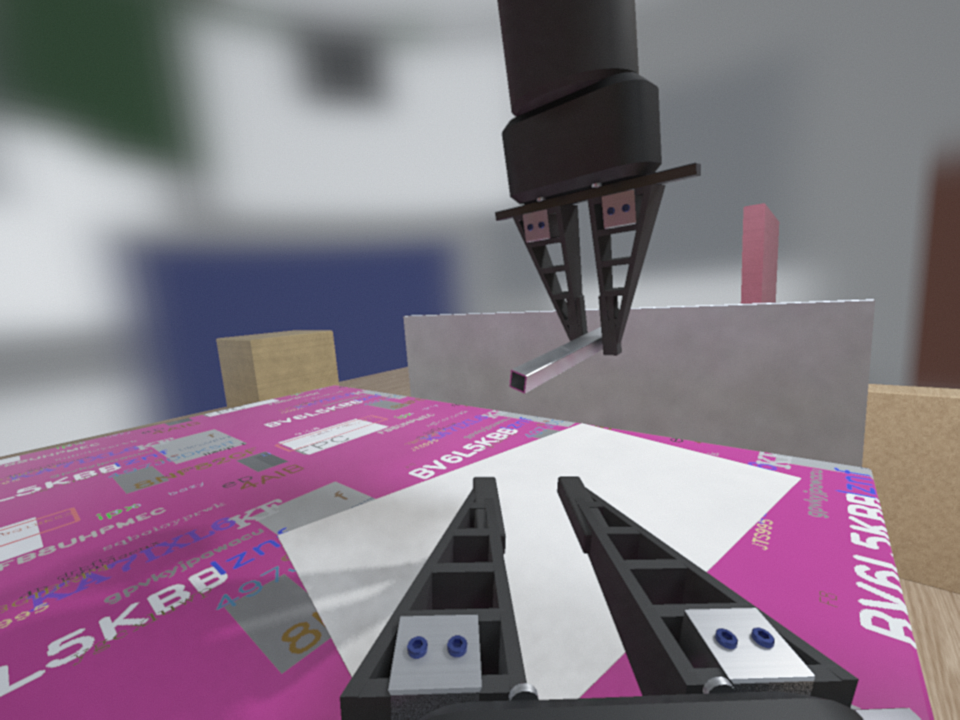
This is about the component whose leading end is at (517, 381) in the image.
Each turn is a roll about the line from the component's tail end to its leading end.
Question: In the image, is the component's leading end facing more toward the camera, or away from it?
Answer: Toward
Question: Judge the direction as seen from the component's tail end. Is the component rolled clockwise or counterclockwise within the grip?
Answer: Counterclockwise
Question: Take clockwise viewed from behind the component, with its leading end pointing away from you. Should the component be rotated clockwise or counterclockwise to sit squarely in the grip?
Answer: Clockwise
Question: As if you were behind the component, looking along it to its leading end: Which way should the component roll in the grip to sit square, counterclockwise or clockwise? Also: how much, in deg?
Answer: Clockwise, 16°
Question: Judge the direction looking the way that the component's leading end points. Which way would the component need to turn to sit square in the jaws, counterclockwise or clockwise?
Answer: Clockwise
